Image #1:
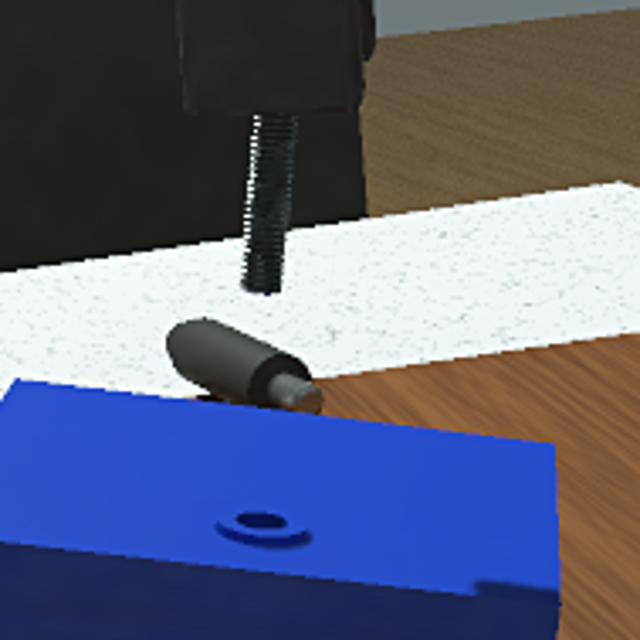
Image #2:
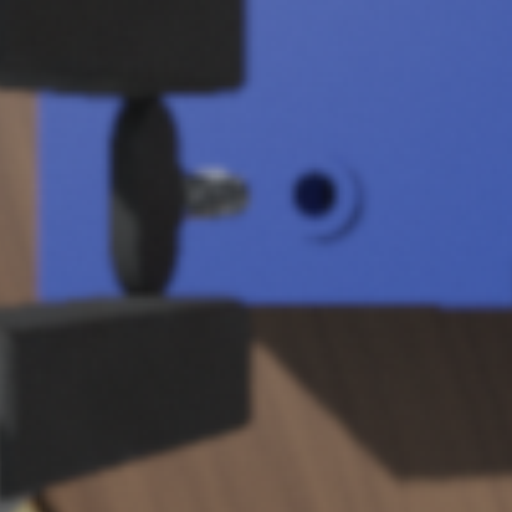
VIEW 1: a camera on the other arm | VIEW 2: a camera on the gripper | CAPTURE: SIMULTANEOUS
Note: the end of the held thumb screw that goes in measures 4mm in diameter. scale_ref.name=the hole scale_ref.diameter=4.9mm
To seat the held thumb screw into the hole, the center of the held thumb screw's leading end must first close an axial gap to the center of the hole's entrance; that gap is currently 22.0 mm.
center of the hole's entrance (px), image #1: (262, 521)
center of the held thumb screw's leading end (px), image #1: (260, 289)
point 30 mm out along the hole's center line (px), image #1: (292, 206)
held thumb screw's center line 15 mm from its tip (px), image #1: (275, 126)
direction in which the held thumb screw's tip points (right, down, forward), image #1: [-0.16, 0.94, 0.32]
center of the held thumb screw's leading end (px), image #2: (230, 195)
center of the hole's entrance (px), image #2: (314, 194)
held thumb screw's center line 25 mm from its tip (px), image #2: (133, 196)
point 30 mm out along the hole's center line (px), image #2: (228, 195)
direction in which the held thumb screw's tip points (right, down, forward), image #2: [0.15, -0.01, 0.99]
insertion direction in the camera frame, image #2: [0.15, -0.01, 0.99]
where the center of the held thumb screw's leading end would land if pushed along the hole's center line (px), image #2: (293, 194)
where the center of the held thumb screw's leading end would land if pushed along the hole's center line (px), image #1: (238, 518)
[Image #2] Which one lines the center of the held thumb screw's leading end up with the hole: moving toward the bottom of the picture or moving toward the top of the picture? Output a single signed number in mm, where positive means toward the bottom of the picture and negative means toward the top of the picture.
0.0
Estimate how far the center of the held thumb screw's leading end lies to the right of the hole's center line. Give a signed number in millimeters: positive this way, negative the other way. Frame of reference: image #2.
-2.1
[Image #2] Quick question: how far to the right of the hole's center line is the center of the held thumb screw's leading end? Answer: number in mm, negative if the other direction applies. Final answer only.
-2.1
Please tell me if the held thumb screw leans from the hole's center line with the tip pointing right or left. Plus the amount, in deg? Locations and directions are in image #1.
0°
